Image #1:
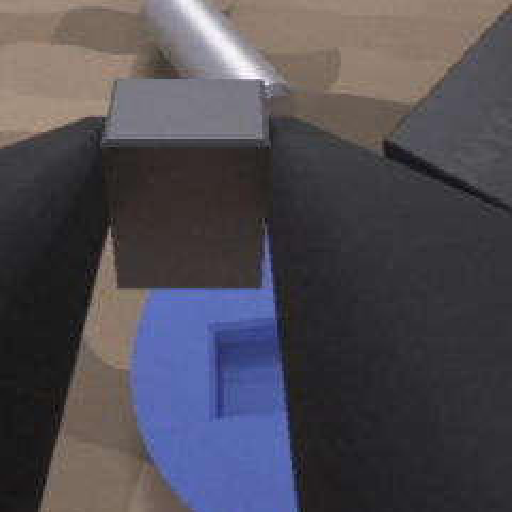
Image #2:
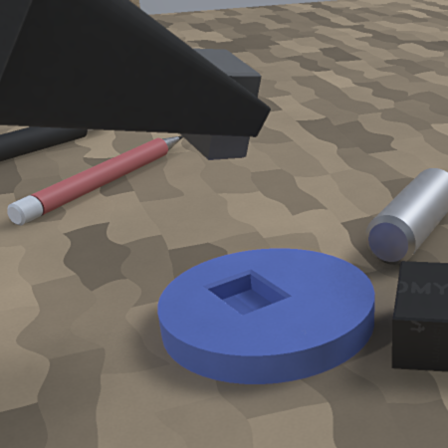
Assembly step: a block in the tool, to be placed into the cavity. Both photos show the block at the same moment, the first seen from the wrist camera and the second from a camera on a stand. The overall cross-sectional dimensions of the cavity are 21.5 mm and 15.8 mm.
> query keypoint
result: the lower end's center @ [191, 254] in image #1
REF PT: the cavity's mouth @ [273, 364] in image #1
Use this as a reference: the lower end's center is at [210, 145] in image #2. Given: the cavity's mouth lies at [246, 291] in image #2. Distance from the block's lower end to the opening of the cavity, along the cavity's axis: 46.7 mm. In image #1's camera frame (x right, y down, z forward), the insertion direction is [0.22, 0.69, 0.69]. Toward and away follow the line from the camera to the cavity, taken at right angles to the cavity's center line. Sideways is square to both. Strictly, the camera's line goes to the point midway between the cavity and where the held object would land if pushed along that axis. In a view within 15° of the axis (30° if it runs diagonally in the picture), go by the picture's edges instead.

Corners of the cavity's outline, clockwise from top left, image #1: [214, 328], [328, 315], [340, 403], [215, 415]
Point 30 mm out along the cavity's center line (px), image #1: [240, 280]
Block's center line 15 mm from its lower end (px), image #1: [189, 168]
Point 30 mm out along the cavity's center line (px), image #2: [237, 200]
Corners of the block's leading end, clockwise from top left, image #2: [179, 133], [213, 132], [242, 157], [208, 160]
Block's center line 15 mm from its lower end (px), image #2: [219, 94]
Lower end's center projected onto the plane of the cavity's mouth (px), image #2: [227, 291]
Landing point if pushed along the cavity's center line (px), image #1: [256, 394]
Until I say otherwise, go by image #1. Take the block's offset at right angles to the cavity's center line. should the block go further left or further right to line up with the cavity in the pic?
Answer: further right
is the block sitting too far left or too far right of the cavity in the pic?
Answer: too far left
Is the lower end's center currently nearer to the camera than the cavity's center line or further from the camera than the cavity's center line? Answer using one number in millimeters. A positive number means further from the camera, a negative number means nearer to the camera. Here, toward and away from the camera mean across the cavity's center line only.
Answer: -3.5
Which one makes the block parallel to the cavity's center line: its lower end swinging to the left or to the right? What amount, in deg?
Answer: 15° right
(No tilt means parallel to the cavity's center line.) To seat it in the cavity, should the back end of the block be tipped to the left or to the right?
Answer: left
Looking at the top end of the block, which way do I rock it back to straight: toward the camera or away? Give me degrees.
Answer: Toward the camera, 5°
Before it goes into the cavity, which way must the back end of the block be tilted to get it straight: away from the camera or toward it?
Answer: The back end must be tilted 5° toward the camera.
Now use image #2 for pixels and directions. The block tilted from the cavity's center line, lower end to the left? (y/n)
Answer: Yes
